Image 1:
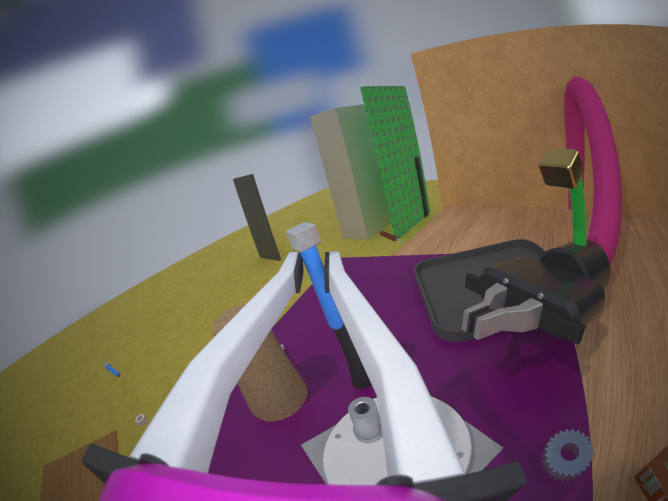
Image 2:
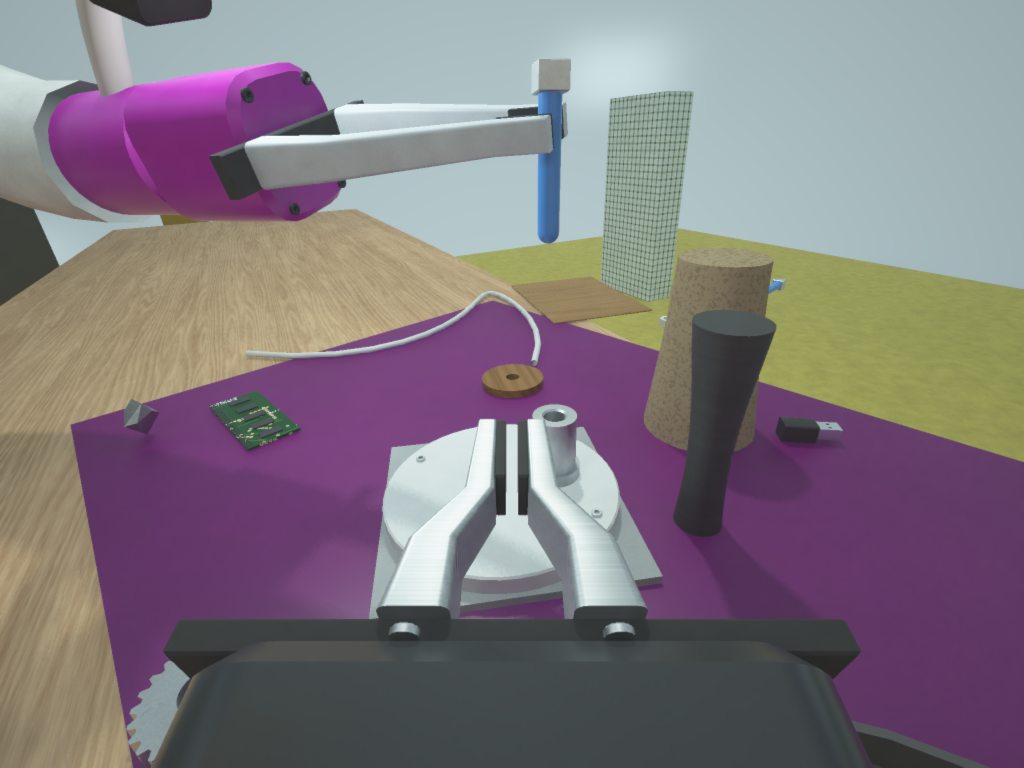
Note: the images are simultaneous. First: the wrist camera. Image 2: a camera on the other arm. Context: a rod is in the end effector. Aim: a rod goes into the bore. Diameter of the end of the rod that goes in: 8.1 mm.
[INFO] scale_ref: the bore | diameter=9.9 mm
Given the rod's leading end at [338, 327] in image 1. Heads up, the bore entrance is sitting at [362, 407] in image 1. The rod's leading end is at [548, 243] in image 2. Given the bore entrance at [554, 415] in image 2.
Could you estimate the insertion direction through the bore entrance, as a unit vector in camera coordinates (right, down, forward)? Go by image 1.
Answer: [0.25, 0.90, 0.37]
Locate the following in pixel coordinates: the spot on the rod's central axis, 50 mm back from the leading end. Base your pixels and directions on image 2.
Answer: [550, 89]
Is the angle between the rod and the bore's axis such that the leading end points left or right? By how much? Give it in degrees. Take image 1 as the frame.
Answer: Right, 3.2°
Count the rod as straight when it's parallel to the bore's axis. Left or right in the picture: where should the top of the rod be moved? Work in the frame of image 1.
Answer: Right
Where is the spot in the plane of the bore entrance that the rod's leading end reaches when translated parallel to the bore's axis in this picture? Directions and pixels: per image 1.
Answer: [364, 410]
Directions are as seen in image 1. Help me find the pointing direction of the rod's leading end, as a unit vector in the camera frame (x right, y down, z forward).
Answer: [0.30, 0.88, 0.37]
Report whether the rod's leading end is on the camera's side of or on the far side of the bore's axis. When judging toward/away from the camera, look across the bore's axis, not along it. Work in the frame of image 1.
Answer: Camera's side
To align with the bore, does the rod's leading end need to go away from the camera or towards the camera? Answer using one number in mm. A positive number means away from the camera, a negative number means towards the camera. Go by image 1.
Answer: 3
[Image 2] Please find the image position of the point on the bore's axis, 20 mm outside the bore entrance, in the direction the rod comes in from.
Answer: [555, 374]
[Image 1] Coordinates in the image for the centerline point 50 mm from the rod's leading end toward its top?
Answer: [305, 243]
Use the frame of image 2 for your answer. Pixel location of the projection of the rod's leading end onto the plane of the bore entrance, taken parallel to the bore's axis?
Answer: [547, 416]
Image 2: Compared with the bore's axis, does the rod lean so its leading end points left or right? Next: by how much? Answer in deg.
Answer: Left, 0.7°
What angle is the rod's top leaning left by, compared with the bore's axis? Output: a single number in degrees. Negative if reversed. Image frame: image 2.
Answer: -0.7
